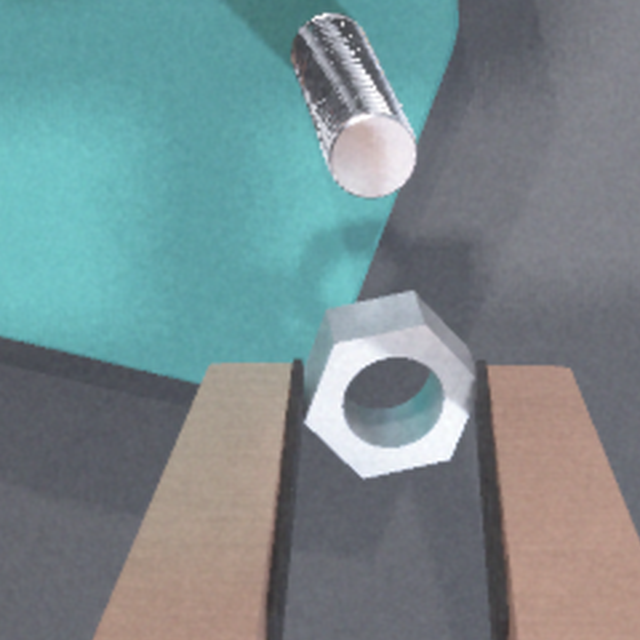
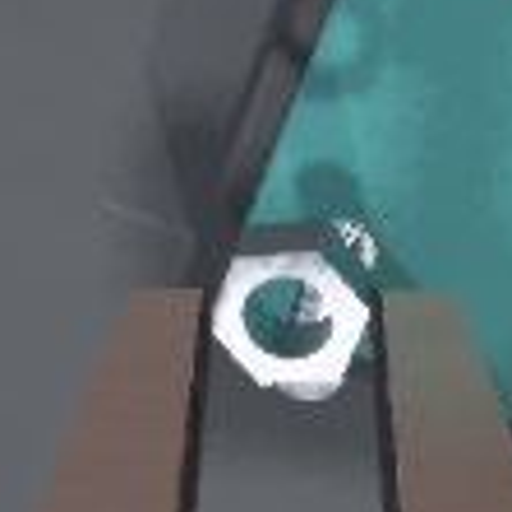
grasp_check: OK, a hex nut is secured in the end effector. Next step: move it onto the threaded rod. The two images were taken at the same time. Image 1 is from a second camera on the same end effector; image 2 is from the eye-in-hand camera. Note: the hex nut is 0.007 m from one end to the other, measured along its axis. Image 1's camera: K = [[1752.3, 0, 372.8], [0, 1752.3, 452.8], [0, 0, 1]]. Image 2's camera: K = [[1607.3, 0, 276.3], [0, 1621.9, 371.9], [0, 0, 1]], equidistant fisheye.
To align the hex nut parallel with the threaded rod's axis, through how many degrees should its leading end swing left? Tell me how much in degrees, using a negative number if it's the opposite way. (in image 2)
-2.0
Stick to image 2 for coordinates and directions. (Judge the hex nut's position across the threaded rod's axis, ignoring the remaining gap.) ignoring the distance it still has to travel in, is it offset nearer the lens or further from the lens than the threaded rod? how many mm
nearer the lens, 15 mm
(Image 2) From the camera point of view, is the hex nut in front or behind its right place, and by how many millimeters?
In front, 15 mm
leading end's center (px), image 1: (382, 365)
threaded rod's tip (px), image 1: (373, 157)
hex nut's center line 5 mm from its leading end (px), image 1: (390, 392)
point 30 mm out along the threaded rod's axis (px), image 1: (439, 316)
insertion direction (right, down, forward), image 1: [-0.15, -0.52, 0.84]
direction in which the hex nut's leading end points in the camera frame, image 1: [-0.13, -0.50, 0.86]
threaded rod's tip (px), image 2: (306, 369)
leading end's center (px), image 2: (298, 282)
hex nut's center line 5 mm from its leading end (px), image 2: (290, 309)
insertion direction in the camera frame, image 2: [0.18, -0.50, 0.85]
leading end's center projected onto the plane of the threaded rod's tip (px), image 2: (314, 237)
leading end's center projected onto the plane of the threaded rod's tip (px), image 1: (365, 314)
